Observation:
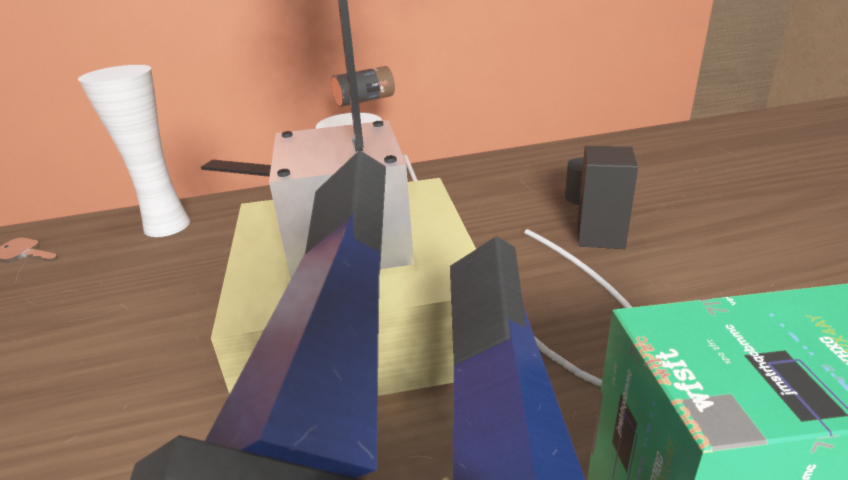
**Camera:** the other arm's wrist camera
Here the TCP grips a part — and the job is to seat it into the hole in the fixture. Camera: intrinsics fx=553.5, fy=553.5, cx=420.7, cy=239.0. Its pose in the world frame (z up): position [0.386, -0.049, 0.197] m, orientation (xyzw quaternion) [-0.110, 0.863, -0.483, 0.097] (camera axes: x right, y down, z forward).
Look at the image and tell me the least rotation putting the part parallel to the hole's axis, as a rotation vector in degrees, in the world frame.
[3, 2, 0]
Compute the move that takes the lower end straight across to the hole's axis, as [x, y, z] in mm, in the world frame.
[1.1, -0.9, 0.0]
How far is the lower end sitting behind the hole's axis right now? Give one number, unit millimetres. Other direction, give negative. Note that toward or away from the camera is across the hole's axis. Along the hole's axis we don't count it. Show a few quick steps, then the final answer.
Lower end at (358, 140), hole at (357, 144)
Gap along the axis ≈ 2.1 mm
Pushed straight in, it lands at (359, 144)
Its miss has a component of 1.1 px toward the viewer
Scale that way ≈ 0.83 px/mm
Offset = 1.1 / 0.83 = 1.3 mm
Answer: -1.3
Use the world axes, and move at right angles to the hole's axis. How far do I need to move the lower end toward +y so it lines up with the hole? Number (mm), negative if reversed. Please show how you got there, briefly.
Move to the right ≈ -0.6 mm, along [-0.91, -0.42, 0.00]
Move away from the viewer ≈ 1.3 mm, along [0.42, -0.91, 0.00]
y: -0.6 × -0.42 + 1.3 × -0.91 = -0.9 mm
Answer: -0.9
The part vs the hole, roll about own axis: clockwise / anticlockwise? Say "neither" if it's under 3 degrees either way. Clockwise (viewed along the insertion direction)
neither
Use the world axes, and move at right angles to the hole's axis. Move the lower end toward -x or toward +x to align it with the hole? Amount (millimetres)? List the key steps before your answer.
Move to the right ≈ -0.6 mm, along [-0.91, -0.42, 0.00]
Move away from the viewer ≈ 1.3 mm, along [0.42, -0.91, 0.00]
x: -0.6 × -0.91 + 1.3 × 0.42 = 1.1 mm
Answer: +x, 1.1 mm
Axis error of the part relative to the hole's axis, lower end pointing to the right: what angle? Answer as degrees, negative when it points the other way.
0
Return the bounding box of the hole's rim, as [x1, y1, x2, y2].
[352, 137, 363, 151]
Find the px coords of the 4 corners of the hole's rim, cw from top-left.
(352, 138), (360, 137), (363, 150), (355, 151)
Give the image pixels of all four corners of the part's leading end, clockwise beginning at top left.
(353, 133), (360, 132), (364, 147), (356, 148)
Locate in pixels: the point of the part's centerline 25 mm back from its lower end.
(352, 83)
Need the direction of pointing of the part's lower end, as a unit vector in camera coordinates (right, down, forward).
[0.04, 0.82, 0.57]
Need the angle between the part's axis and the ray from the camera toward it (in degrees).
66 degrees
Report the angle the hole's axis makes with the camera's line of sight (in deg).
69 degrees
